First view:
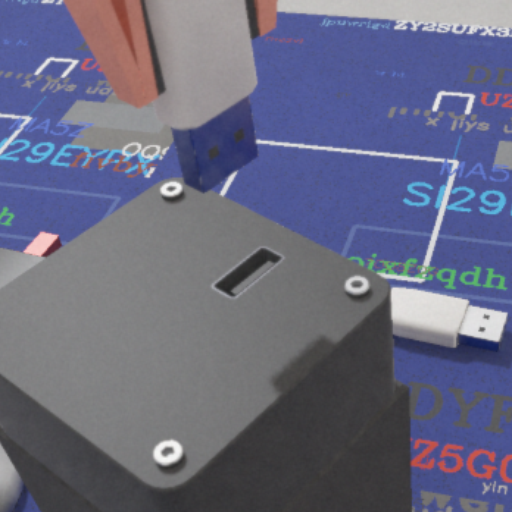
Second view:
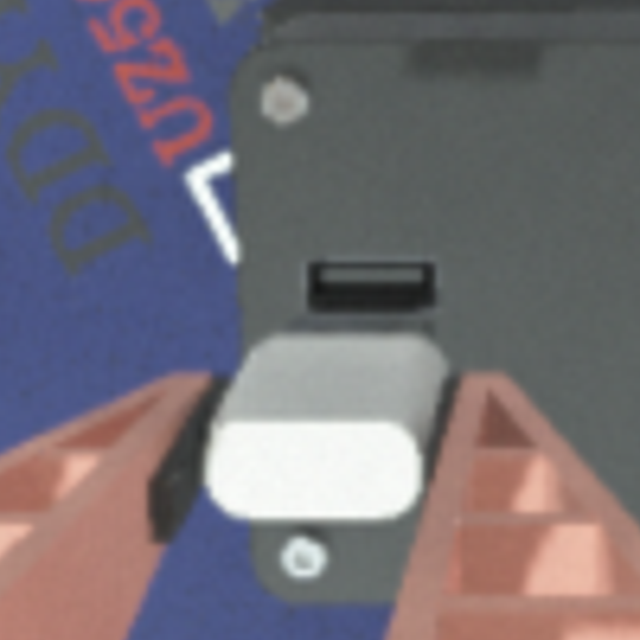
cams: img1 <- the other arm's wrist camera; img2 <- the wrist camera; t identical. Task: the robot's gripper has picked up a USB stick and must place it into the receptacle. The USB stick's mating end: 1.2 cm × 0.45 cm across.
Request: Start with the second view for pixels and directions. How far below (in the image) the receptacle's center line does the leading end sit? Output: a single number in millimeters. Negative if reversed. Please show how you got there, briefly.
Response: Leading end at (362, 342), receptacle at (371, 286)
Gap along the axis ≈ 22.2 mm
Pushed straight in, it lands at (384, 284)
Its miss has a component of 2.2 px up in the image
Scale that way ≈ 10.09 px/mm
Offset = 2.2 / 10.09 = 0.2 mm
Answer: -0.2
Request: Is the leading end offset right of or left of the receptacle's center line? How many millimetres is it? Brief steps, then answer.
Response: Leading end at (362, 342), receptacle at (371, 286)
Gap along the axis ≈ 22.2 mm
Pushed straight in, it lands at (384, 284)
Its miss has a component of 13.2 px right
Scale that way ≈ 10.36 px/mm
Offset = 13.2 / 10.36 = 1.3 mm
Answer: 1.3 mm right
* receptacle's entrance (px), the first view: (248, 271)
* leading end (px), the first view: (222, 170)
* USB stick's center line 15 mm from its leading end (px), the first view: (204, 82)
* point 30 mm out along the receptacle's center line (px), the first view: (218, 122)
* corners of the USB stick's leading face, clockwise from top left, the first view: (183, 184), (239, 146), (259, 156), (204, 195)
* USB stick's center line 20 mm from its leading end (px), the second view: (336, 408)
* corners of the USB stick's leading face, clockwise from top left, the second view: (291, 317), (431, 317), (432, 367), (293, 367)
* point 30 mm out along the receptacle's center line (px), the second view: (337, 369)
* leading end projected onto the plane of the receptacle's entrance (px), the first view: (244, 276)
